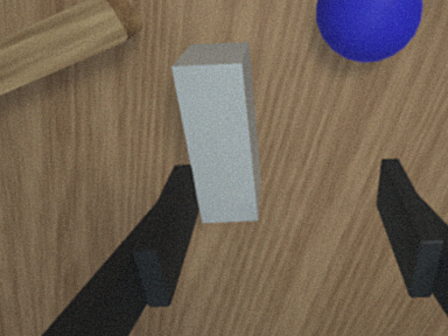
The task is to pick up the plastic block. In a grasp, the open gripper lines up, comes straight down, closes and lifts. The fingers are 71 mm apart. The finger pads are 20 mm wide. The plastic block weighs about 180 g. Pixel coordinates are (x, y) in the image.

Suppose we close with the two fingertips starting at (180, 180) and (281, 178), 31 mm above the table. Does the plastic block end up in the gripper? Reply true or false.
true
